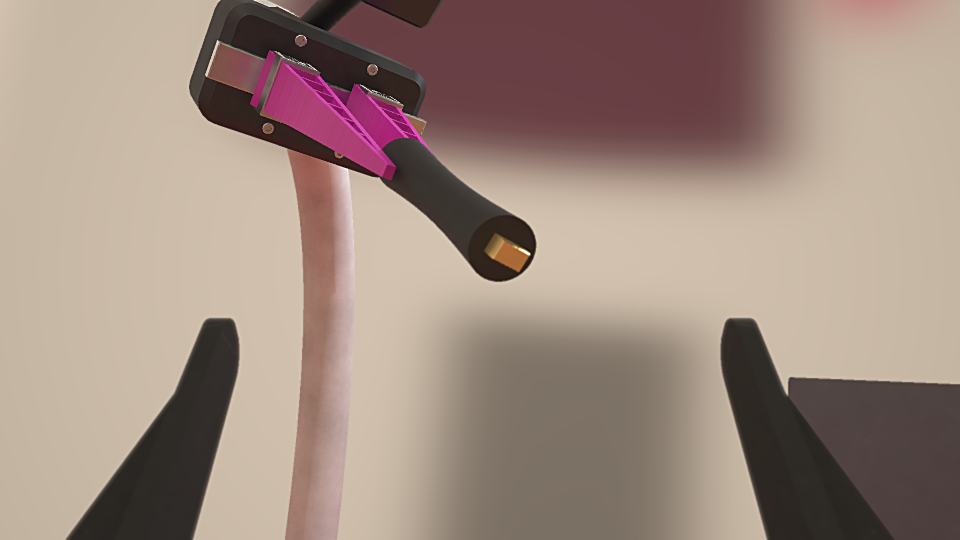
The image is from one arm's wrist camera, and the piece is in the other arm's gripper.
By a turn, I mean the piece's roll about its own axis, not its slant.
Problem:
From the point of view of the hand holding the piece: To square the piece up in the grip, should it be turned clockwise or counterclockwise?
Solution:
Clockwise
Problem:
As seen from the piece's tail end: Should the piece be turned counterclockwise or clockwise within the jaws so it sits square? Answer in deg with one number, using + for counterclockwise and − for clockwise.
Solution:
-8.9
